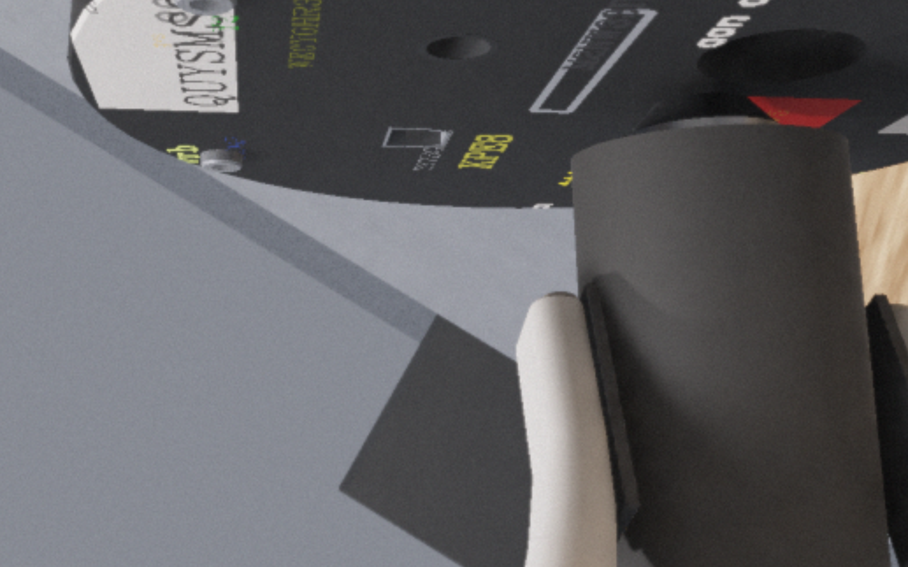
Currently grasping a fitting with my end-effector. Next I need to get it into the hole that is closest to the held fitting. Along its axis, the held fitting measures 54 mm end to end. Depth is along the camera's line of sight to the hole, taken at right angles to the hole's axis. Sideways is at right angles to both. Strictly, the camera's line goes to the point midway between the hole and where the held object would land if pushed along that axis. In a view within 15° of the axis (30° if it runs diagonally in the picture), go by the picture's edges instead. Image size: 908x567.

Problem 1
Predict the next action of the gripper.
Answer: Tilt the fitting's tail end 4° toward the camera, pivoting on its leading end. Move the fitting 9 mm right and 6 mm toward the camera. Then push it straight in.
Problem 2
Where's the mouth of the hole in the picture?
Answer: (779, 58)
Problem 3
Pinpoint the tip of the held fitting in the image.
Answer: (700, 104)
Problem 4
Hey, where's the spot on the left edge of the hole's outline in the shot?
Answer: (696, 65)
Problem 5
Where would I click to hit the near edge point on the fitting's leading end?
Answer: (698, 93)
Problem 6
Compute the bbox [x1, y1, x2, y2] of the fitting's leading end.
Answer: [652, 92, 749, 115]
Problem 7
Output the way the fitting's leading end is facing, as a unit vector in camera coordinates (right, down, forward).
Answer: [0.00, -0.98, 0.20]
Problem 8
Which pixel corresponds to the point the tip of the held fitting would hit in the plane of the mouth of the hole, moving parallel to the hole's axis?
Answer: (698, 82)
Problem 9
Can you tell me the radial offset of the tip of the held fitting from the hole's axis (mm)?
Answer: 11 mm
